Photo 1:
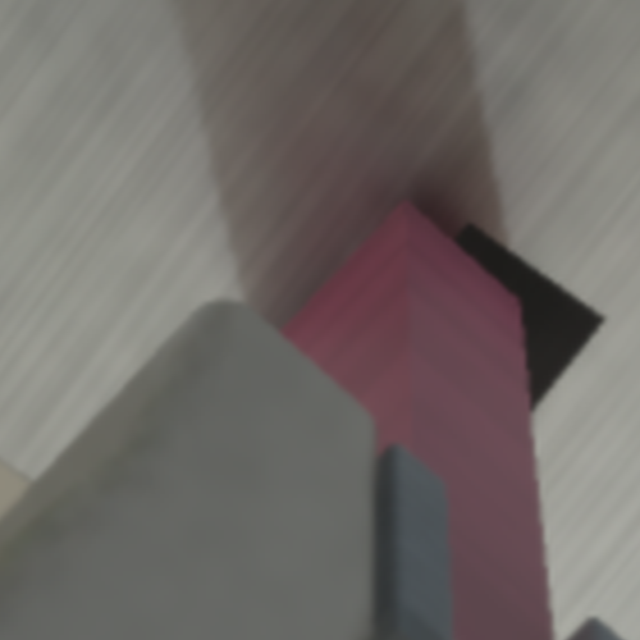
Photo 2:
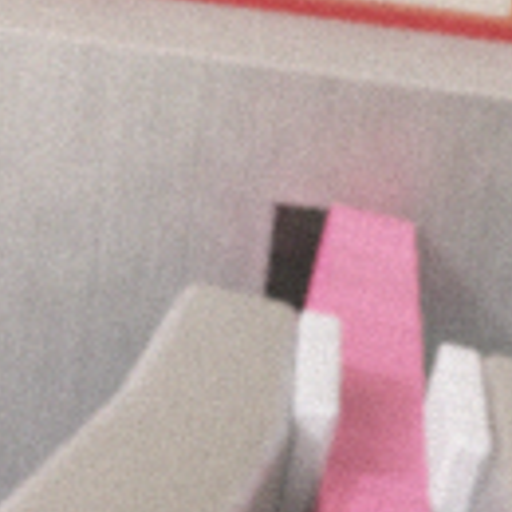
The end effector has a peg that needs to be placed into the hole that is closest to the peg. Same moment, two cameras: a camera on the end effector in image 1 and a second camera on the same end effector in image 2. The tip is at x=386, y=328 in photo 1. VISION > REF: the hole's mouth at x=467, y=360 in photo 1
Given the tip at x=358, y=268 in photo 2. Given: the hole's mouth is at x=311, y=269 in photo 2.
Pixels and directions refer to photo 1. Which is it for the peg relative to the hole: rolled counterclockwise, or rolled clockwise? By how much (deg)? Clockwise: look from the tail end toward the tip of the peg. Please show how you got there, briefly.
Across its tip, its midline runs from x=329, y=277 to x=443, y=378
Matched to the hole, that would run from x=323, y=284 to x=449, y=372
So it's rolled about 7° clockwise
So: 7° clockwise

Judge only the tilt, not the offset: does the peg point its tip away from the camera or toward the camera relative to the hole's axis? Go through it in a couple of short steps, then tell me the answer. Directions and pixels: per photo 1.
If it were straight, the peg would be seen about 20° from end-on
It's seen about 17° from end-on
Its tail end leans 20 - 17 = 3° toward the camera, so its tip points away from the camera
So: Away

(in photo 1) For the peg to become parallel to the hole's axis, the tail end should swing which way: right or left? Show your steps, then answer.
Tip at x=386, y=328
10 mm back along its center line: x=387, y=406
If it were straight, that would be at x=376, y=421
The difference has a component of 9.5 px right
At about 27.32 px/mm, that's 9.5 / 27.32 = 0.3 mm
Its tail end leans asin(0.3 / 10) = 2° that way, so its tip points left
So: Left

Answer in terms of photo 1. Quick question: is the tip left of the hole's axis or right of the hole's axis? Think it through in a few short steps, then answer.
Tip at x=386, y=328, hole at x=467, y=360
Gap along the axis ≈ 0.5 mm
Pushed straight in, it lands at x=387, y=324
Its miss has a component of 82.7 px left
Scale that way ≈ 25.88 px/mm
Offset = 82.7 / 25.88 = 3.2 mm
So: Left

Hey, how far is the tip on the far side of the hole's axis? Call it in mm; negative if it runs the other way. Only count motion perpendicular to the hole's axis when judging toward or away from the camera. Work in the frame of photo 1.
-1.2

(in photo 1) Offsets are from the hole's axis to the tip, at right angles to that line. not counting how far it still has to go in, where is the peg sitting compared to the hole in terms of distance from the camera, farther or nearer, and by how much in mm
nearer, 1.2 mm

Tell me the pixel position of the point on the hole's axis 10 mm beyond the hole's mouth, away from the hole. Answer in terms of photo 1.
x=461, y=455

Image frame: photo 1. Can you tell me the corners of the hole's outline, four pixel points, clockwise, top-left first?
x=469, y=220, x=607, y=318, x=465, y=497, x=328, y=402

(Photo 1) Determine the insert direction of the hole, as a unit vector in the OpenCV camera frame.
[0.04, -0.43, 0.90]

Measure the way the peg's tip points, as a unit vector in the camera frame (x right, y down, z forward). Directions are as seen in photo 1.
[0.00, -0.38, 0.92]

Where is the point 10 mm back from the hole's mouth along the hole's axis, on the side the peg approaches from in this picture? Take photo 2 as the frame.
x=310, y=302

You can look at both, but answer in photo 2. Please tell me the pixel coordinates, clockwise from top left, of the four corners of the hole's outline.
x=274, y=201, x=364, y=213, x=348, y=335, x=259, y=324

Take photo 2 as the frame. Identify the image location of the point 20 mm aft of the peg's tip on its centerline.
x=357, y=358

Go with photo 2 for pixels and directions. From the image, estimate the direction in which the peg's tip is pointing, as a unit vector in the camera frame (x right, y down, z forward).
[0.00, -0.38, 0.92]

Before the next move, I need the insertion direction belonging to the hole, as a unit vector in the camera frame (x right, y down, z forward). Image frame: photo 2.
[-0.01, -0.32, 0.95]

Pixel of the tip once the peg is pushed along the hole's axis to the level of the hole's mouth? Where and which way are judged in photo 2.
x=358, y=266

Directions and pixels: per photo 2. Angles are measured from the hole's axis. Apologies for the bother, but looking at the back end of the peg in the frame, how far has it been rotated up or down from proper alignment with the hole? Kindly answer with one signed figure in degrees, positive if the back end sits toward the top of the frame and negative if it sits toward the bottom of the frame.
-4°

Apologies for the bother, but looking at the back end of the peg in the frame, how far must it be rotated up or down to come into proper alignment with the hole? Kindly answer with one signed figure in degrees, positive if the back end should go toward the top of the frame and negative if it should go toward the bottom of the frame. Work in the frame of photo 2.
+4°
